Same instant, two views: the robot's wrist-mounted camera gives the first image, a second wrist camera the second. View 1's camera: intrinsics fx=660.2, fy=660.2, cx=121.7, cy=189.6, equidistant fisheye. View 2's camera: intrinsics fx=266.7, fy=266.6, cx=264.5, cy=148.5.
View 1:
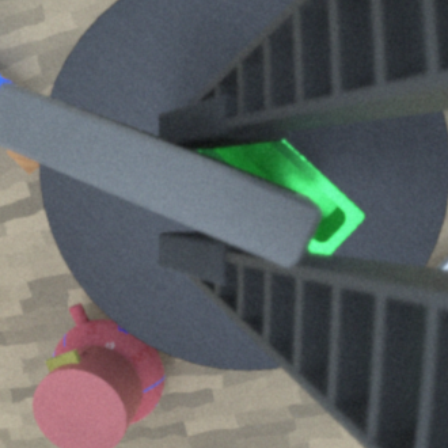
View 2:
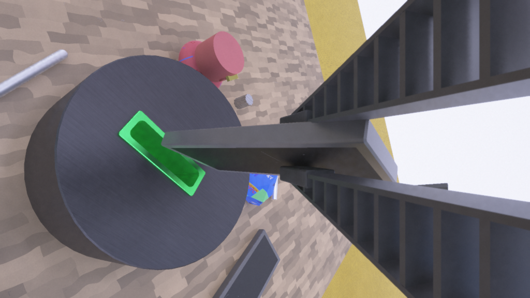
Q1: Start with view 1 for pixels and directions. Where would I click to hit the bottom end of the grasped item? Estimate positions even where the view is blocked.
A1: (232, 181)
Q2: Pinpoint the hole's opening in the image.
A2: (275, 176)
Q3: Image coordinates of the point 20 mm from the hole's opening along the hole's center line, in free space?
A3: (272, 185)
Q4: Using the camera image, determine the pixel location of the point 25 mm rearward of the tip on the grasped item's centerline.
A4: (224, 180)
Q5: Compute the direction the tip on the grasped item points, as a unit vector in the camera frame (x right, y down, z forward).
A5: [0.27, 0.00, 0.96]
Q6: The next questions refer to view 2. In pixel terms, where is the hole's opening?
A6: (168, 155)
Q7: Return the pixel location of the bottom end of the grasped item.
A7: (194, 153)
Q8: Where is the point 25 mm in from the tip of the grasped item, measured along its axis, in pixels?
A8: (217, 153)
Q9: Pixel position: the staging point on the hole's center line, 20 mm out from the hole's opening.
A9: (184, 151)
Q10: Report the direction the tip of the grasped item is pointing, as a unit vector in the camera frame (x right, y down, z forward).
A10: [-0.79, 0.00, 0.61]
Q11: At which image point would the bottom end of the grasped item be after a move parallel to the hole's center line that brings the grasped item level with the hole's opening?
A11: (184, 155)
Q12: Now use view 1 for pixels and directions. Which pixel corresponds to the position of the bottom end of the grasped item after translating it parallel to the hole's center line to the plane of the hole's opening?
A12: (236, 176)
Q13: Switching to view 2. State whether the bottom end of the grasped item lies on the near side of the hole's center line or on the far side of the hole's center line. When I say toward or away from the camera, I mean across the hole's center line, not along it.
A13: Far side
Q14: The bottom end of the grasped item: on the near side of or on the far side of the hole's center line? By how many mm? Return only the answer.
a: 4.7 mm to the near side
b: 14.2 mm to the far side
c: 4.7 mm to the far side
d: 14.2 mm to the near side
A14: b
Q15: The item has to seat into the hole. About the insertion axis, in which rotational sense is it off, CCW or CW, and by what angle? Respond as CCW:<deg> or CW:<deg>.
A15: CCW:20
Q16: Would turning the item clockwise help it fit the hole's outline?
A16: Yes.
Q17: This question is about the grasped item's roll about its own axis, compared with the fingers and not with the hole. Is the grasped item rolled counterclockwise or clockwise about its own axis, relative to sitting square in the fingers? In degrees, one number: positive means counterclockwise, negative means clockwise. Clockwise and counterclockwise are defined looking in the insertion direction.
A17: -22
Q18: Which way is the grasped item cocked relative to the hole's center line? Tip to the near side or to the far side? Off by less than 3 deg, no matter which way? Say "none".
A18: none
